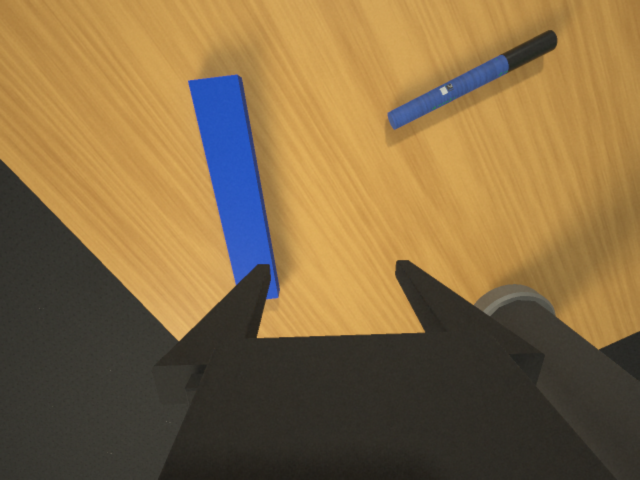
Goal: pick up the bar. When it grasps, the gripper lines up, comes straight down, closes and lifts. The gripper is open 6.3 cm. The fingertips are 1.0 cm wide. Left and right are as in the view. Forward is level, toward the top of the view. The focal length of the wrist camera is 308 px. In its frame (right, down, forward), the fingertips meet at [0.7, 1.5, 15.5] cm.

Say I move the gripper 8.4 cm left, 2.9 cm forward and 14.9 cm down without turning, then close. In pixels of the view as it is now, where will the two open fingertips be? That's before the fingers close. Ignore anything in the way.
[195, 172] and [264, 171]

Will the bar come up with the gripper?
Yes
